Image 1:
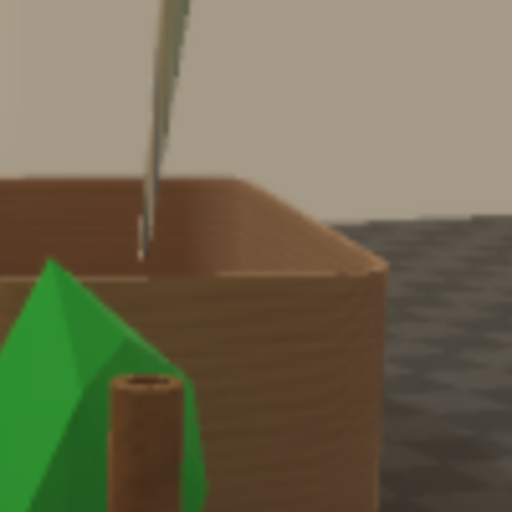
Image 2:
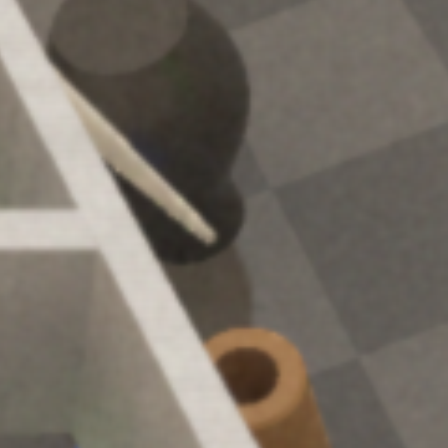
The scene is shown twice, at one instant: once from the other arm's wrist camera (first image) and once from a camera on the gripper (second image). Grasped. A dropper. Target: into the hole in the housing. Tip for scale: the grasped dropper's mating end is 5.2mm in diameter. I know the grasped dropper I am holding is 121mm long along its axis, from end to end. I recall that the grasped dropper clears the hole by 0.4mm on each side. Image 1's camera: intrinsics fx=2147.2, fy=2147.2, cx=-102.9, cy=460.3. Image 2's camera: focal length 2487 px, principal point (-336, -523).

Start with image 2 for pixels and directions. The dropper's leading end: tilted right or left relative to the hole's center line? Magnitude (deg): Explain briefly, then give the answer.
Leading end at (210, 238)
10 mm back along its center line: (142, 175)
If it were straight, that would be at (183, 158)
The difference has a component of 44.6 px left
At about 12.27 px/mm, that's 44.6 / 12.27 = 3.6 mm
Its top leans asin(3.6 / 10) = 21° that way, so its leading end points right
=> Right, 21°
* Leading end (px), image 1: (142, 257)
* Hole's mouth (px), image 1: (147, 380)
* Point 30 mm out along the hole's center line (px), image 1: (151, 165)
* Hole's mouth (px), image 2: (244, 375)
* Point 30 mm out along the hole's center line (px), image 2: (166, 146)
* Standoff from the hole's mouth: 17.3 mm
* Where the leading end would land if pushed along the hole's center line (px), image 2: (253, 366)
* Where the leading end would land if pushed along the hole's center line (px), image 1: (140, 379)
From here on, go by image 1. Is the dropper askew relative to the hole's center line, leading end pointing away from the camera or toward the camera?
Away
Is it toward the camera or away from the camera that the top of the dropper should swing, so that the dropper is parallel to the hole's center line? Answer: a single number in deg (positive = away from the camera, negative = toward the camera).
21
